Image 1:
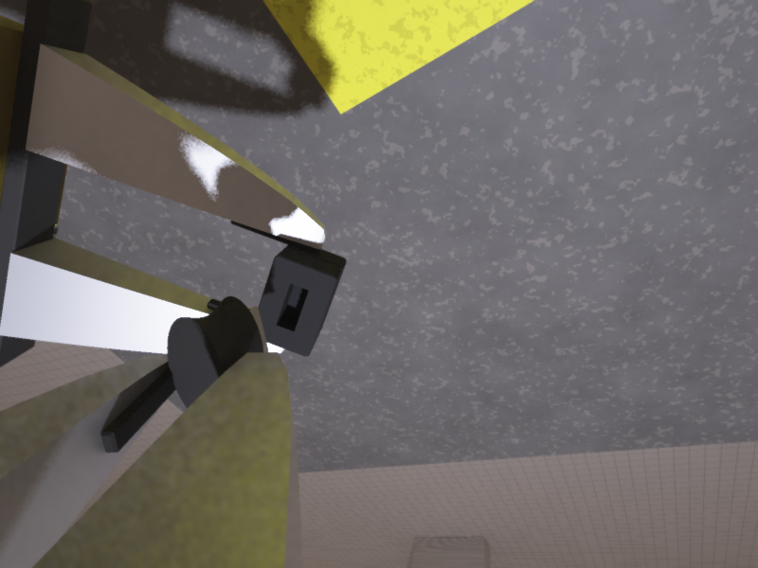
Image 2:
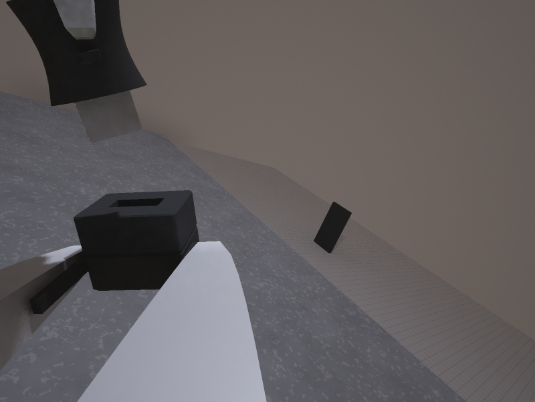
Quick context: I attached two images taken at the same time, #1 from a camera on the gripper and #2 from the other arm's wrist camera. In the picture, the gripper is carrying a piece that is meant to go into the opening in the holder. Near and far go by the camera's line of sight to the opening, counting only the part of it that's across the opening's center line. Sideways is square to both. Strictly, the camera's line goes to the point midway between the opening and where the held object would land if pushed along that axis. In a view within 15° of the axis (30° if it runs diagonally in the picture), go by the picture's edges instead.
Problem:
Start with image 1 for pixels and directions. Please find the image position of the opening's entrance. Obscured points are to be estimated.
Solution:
(292, 307)
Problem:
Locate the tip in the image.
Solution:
(256, 330)
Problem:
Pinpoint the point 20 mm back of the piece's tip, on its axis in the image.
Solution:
(221, 353)
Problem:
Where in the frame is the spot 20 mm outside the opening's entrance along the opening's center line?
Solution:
(274, 333)
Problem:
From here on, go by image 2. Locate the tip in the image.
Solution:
(116, 134)
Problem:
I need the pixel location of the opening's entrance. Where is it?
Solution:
(137, 202)
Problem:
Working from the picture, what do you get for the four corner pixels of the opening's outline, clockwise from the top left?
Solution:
(108, 207), (117, 199), (164, 198), (157, 205)
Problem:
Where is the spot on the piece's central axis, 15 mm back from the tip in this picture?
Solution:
(94, 73)
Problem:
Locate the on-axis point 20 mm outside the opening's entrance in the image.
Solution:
(122, 133)
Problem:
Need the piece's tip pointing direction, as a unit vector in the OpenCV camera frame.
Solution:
[0.15, 0.88, 0.45]
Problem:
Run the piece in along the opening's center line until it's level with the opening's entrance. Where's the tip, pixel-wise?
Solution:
(132, 208)
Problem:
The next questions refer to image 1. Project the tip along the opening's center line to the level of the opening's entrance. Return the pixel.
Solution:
(277, 303)
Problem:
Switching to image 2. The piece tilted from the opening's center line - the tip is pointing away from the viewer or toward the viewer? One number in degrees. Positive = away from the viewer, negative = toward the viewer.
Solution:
4
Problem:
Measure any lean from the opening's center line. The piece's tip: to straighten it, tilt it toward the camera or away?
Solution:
Toward, by 4°.
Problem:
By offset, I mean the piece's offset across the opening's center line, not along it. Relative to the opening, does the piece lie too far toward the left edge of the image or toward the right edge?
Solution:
It lies too far toward the left edge.
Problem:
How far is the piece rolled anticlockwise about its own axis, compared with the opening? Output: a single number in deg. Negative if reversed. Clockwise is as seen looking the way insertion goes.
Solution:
34
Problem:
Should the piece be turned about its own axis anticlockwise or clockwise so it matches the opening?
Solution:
Clockwise
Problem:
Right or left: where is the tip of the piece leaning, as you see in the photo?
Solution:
right
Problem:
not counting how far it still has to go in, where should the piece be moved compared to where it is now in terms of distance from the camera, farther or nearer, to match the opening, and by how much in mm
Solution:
farther, 4 mm
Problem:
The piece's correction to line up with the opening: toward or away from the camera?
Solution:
Away
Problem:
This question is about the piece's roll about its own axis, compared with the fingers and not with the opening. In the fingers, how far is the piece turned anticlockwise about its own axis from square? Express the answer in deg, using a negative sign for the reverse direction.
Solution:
9
